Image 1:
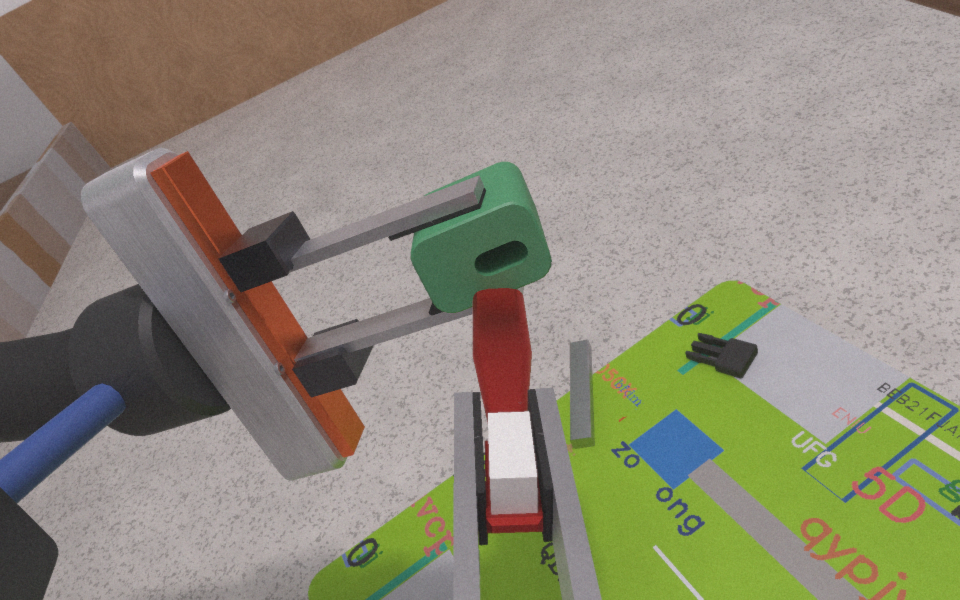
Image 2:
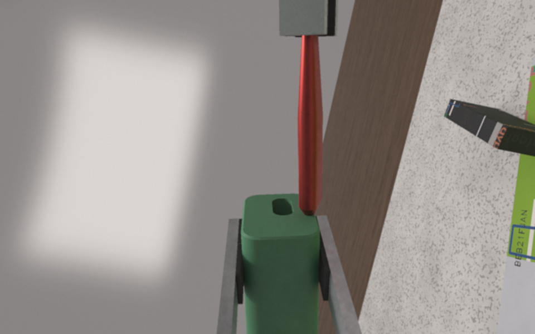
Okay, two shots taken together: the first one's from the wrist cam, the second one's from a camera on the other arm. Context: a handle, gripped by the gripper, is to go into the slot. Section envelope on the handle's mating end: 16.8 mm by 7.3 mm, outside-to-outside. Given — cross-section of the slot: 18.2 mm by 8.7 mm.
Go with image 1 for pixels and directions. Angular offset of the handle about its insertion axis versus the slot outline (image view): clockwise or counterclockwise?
clockwise

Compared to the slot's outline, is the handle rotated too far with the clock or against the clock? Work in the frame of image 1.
with

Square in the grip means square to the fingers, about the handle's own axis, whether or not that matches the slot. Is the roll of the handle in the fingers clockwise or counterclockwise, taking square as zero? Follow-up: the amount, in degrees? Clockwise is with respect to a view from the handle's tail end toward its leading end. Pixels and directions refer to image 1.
0 degrees

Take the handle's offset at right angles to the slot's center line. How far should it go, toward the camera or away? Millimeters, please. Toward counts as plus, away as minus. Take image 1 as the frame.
+12.6 mm

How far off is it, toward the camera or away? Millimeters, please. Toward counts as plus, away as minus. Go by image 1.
-12.6 mm

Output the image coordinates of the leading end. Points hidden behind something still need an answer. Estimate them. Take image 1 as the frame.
(497, 294)

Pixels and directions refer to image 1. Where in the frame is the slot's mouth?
(501, 258)

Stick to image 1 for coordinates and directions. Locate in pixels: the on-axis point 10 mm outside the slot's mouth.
(502, 271)

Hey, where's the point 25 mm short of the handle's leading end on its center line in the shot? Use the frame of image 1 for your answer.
(500, 330)

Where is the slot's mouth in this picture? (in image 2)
(282, 206)

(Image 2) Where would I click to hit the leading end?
(310, 210)

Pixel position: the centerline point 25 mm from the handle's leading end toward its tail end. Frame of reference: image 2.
(310, 152)

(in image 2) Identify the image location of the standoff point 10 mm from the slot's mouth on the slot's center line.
(282, 184)

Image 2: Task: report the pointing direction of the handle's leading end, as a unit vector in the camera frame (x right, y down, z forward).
[0.04, 0.95, 0.31]

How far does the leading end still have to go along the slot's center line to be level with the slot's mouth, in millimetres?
0.2 mm

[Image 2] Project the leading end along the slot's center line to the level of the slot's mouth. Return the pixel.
(310, 211)

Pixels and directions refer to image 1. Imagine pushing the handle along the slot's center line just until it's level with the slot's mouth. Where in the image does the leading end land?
(497, 293)

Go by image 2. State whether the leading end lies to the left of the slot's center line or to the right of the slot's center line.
Right

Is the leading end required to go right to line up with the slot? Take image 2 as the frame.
No
